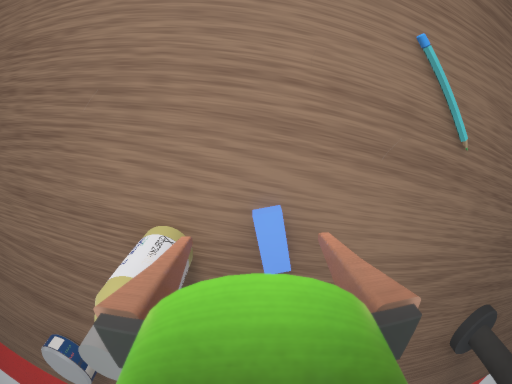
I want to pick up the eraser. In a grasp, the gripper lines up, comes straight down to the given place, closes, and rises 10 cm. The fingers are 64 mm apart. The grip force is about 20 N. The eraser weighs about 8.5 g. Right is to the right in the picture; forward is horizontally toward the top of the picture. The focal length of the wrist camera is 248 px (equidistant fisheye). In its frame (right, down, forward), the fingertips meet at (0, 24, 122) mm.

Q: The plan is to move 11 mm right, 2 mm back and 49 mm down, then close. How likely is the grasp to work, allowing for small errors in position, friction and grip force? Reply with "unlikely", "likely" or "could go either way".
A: could go either way

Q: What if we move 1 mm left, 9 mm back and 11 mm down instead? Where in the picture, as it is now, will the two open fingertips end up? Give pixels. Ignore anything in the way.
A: (197, 246) and (310, 243)

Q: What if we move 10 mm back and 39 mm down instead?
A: (206, 226) and (302, 223)

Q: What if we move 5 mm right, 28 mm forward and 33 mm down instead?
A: (209, 171) and (315, 169)

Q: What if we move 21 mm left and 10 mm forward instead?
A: (151, 221) and (277, 219)
